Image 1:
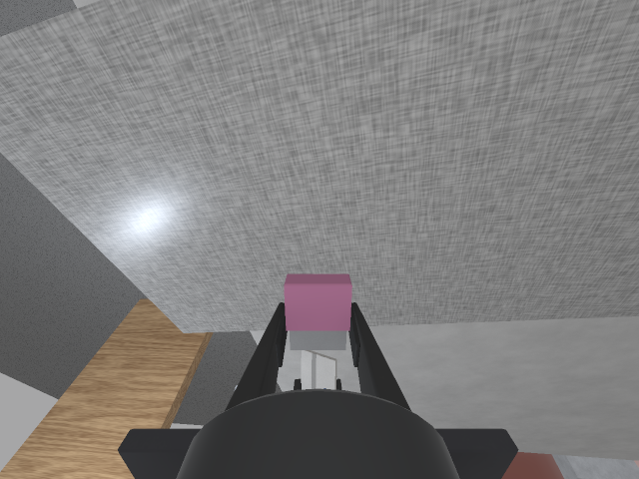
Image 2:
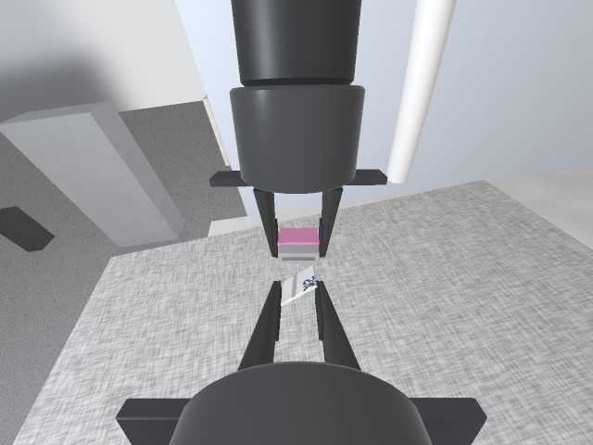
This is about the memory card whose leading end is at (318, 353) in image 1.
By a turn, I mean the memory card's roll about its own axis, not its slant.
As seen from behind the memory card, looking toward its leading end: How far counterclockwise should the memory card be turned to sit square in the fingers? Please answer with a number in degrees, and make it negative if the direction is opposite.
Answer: -30
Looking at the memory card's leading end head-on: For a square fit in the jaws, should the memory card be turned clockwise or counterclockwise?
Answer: Counterclockwise
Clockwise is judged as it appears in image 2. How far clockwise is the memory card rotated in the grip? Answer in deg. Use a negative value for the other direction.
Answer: -30
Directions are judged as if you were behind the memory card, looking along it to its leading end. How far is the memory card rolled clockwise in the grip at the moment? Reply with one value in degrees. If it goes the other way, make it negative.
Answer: -30
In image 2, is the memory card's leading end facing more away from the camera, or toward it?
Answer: Away
